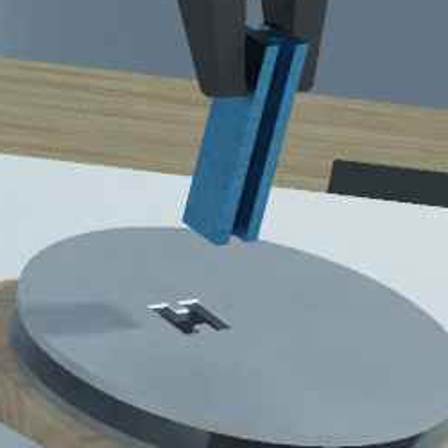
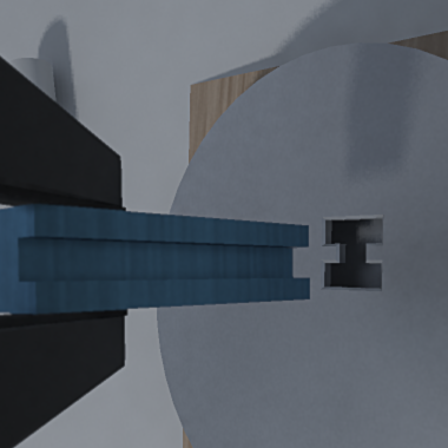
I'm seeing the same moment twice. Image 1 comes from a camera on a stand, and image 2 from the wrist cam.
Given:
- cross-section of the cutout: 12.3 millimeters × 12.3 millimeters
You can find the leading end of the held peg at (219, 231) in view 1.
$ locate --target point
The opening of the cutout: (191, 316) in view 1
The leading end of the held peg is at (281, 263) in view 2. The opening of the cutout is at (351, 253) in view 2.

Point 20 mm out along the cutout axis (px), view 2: (277, 247)
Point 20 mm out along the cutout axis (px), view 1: (211, 228)

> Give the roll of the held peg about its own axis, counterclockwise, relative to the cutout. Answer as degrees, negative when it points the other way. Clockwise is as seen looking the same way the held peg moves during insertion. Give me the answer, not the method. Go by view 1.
2

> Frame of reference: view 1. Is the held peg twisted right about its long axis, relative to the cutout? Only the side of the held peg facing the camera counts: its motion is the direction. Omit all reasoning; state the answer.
Yes

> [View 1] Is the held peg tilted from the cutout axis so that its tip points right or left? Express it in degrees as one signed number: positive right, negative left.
-2

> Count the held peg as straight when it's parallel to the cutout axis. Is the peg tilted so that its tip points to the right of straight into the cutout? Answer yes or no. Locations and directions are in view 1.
no
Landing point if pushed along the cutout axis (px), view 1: (201, 315)
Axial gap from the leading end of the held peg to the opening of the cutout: 0.0190 m
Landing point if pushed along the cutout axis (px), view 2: (351, 266)

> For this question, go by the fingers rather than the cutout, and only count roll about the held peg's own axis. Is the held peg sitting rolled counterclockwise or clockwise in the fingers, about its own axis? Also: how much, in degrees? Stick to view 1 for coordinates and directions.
0°
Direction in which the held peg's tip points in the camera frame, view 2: [0.61, -0.01, 0.79]
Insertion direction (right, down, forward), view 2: [0.59, 0.01, 0.81]

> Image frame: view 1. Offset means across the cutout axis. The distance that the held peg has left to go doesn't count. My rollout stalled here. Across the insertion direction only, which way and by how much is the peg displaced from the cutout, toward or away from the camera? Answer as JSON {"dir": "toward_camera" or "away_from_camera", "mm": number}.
{"dir": "away_from_camera", "mm": 1.7}
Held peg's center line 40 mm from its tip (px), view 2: (39, 261)
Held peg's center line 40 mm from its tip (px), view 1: (265, 50)

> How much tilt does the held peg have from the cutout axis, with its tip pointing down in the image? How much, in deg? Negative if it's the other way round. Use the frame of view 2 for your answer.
-1
